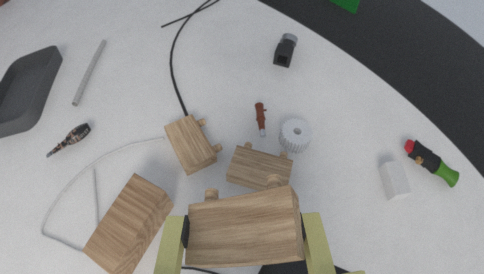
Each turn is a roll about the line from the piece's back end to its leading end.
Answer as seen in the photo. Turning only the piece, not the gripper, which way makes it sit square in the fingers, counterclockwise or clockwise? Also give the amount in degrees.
25° clockwise
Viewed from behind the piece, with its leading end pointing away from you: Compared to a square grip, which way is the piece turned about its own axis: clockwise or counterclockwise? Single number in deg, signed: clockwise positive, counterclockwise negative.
-25
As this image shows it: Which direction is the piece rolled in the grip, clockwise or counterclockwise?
counterclockwise
